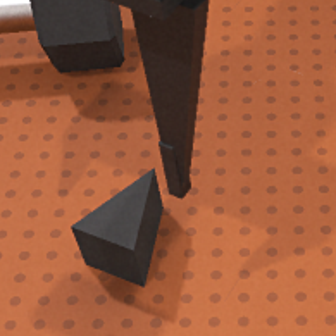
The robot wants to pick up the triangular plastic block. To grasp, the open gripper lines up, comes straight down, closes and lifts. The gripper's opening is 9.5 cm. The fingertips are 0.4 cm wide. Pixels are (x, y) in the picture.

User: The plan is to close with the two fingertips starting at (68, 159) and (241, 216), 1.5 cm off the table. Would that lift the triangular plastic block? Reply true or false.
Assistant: true
